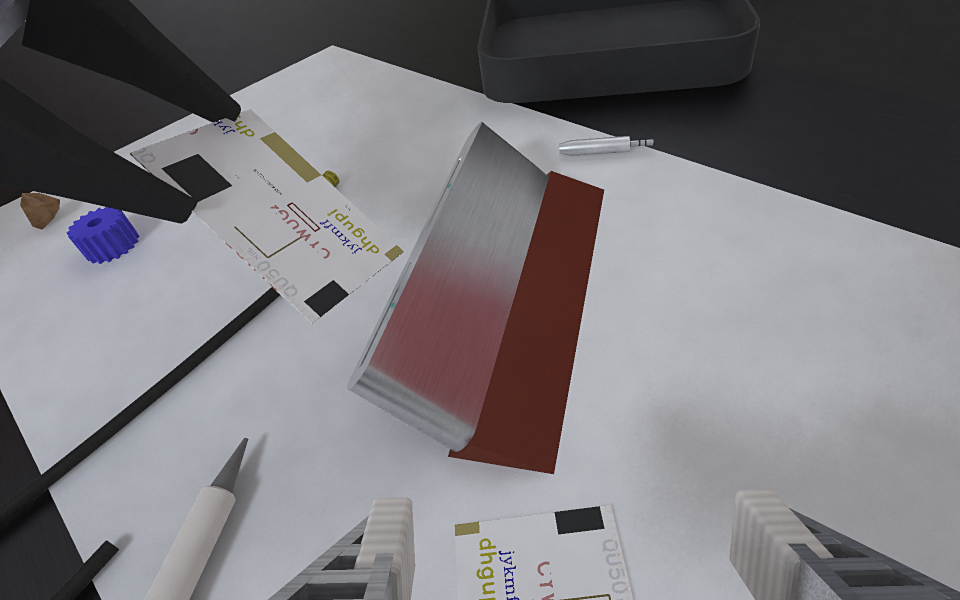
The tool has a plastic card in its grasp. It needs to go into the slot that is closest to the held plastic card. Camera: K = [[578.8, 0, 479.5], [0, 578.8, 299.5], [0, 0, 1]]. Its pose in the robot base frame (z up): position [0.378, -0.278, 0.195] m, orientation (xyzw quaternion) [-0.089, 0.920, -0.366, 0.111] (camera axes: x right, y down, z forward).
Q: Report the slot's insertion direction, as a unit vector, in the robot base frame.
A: [-0.72, 0.00, -0.70]
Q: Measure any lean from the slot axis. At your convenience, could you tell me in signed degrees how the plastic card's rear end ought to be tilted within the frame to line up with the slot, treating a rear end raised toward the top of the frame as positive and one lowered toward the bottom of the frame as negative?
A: -10°
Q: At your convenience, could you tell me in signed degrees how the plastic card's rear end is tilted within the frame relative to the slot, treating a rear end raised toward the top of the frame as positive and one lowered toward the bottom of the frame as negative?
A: +10°
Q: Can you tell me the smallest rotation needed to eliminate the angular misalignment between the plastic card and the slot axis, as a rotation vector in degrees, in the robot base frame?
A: [-13, -7, 13]
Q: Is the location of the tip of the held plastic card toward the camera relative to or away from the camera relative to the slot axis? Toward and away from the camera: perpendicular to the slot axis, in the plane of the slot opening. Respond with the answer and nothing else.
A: Toward
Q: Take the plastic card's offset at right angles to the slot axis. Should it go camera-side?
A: No.
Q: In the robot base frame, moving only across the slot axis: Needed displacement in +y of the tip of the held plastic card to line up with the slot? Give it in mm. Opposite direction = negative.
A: -0.4
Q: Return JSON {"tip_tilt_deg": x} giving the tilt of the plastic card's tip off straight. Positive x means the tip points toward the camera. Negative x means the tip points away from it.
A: {"tip_tilt_deg": 17}
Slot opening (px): [387, 309]
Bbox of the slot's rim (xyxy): [361, 263, 410, 363]
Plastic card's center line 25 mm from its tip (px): [313, 239]
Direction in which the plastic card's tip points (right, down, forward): [0.73, 0.68, -0.01]
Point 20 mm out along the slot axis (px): [343, 281]
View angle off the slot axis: 79 degrees
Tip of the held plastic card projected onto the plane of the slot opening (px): [393, 305]
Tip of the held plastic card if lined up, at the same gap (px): [356, 289]
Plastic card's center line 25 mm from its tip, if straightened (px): [303, 246]
